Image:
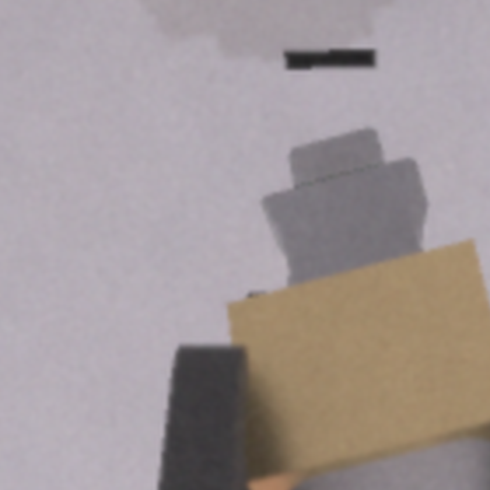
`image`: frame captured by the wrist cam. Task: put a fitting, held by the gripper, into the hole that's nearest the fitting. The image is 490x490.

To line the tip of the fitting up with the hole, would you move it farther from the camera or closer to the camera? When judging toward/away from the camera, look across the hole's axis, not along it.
Closer
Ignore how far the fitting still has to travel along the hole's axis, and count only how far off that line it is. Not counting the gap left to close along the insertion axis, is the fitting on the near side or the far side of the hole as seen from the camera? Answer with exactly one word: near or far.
far
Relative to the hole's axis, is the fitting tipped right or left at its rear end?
Right
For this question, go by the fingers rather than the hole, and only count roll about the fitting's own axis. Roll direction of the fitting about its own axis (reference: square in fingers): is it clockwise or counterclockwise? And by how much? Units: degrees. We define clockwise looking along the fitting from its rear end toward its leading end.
Counterclockwise, 13.4 degrees
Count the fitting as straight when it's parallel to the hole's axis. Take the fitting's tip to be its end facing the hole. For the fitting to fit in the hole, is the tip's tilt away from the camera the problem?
Yes
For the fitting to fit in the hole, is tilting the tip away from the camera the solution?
No
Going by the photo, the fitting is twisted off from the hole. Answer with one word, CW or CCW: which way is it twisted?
CCW
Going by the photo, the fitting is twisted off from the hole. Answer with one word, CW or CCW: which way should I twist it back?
CW
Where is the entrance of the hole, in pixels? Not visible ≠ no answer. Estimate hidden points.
(330, 59)
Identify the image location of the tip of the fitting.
(334, 144)
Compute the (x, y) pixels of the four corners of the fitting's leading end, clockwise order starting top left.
(292, 147), (370, 126), (375, 141), (297, 162)
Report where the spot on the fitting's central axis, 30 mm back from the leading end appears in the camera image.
(397, 477)
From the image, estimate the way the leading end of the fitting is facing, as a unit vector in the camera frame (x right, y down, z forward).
[-0.13, -0.75, 0.65]
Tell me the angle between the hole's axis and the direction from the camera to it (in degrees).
45.0 degrees
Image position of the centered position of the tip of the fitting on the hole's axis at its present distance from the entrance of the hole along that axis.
(333, 131)
